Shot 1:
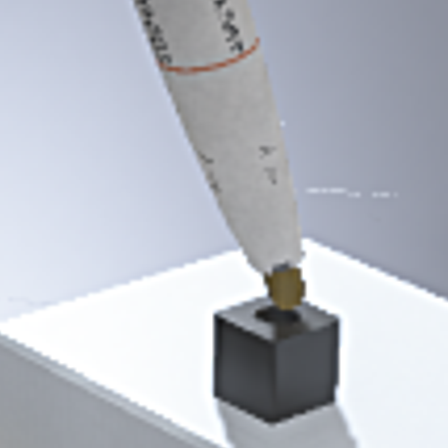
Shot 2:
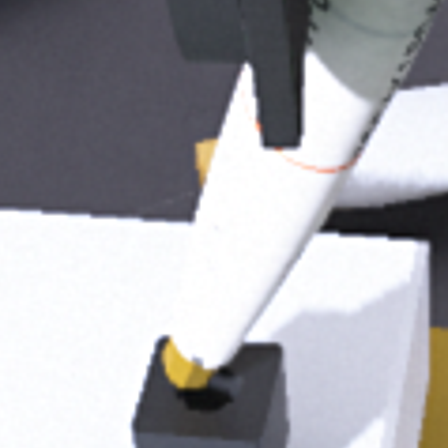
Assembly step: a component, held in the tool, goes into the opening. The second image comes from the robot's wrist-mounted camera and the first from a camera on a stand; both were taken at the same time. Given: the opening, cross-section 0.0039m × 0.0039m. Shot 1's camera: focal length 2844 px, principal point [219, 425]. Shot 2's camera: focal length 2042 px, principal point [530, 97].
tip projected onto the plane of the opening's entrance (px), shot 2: [187, 383]
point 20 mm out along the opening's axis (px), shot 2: [182, 159]
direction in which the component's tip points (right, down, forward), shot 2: [-0.36, 0.64, 0.67]
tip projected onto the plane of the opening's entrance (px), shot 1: [290, 312]
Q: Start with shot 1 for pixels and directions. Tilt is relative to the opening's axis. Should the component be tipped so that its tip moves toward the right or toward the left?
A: Its tip should move toward the left.
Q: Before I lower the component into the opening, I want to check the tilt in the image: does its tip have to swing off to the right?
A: No
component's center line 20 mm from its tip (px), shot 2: [270, 184]
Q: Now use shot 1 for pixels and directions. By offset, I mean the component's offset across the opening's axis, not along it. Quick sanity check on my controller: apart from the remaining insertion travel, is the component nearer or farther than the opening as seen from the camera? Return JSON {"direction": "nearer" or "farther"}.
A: {"direction": "farther"}
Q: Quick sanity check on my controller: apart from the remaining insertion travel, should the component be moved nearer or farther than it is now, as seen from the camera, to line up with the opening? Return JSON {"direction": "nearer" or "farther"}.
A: {"direction": "nearer"}
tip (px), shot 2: [185, 372]
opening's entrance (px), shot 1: [277, 315]
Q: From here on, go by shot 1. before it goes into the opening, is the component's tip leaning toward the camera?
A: no
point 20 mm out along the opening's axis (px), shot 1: [286, 107]
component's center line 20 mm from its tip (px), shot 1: [230, 119]
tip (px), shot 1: [290, 301]
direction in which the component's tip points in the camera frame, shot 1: [0.28, 0.77, 0.57]
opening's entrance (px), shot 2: [208, 386]
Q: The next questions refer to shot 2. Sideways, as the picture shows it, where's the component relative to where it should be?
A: Too far left
